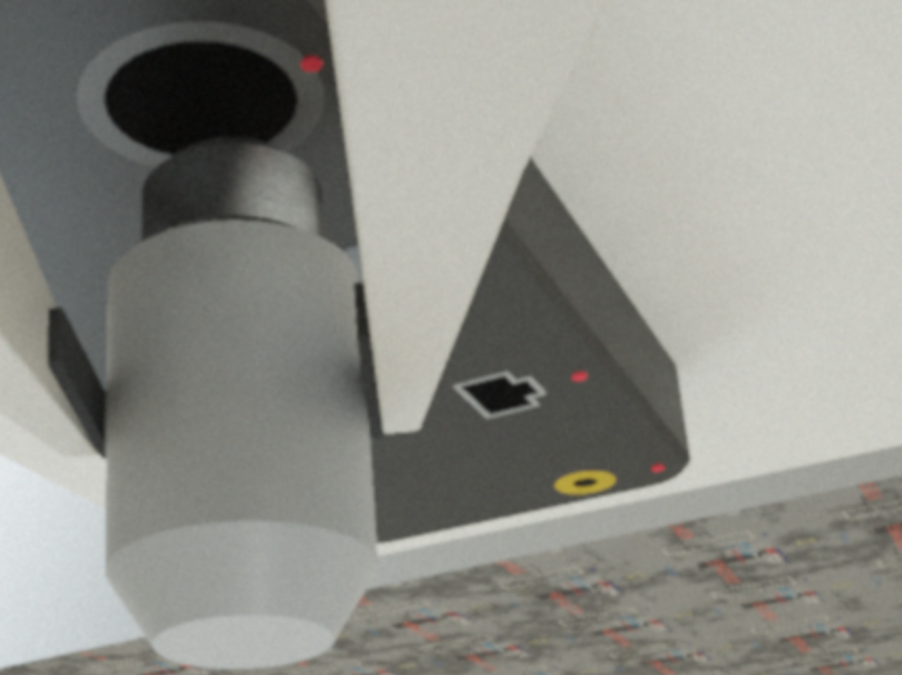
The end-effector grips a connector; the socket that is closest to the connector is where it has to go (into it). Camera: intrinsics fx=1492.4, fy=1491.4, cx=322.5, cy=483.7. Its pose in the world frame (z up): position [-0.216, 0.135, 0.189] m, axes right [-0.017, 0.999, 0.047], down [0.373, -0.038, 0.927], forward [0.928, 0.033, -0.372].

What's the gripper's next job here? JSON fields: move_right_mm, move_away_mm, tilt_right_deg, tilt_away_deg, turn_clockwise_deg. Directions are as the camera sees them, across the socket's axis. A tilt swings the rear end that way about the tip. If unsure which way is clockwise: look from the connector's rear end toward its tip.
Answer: {"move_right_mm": -2.9, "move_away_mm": -8.0, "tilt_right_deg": 0, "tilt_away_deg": 1, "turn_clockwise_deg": 0}
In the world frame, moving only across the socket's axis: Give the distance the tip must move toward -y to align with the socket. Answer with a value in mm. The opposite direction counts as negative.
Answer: 2.6
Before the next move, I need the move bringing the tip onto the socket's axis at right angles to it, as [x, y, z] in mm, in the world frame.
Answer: [-8.1, -2.6, 0.0]
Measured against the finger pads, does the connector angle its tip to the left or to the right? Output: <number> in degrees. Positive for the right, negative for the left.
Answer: 0
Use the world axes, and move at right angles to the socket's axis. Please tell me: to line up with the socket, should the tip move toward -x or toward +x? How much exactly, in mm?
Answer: -x, 8.1 mm
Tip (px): [231, 174]
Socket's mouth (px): [201, 102]
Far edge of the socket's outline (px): [203, 158]
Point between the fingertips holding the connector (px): [241, 423]
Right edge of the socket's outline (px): [297, 101]
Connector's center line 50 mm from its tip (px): [243, 628]
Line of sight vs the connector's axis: 55°
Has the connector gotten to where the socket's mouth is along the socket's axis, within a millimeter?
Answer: No
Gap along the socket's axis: 3.3 mm
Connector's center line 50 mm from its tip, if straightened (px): [244, 631]
